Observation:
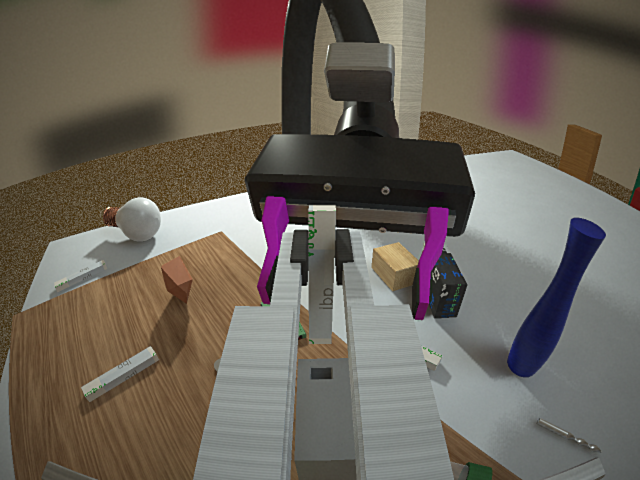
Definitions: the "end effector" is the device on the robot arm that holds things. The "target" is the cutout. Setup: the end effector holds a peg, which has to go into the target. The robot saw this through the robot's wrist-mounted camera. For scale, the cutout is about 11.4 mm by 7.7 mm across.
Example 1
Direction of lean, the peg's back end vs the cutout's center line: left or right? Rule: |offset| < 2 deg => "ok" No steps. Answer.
ok
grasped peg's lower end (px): (320, 339)
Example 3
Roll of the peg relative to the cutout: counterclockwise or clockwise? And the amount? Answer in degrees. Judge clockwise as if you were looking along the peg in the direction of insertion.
clockwise, 1 deg
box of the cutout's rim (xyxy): [310, 367, 332, 378]
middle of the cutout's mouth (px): (321, 372)
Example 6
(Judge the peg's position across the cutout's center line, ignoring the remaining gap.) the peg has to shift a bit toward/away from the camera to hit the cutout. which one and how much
toward, 4.9 mm
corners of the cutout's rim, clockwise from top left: (310, 367), (331, 367), (332, 378), (310, 378)
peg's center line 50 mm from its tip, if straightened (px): (318, 257)
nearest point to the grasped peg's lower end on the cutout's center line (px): (321, 346)
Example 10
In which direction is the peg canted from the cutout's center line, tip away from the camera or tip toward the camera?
toward
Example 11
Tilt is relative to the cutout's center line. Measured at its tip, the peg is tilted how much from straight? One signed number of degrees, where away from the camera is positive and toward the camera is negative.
-9°
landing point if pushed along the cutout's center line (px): (320, 365)
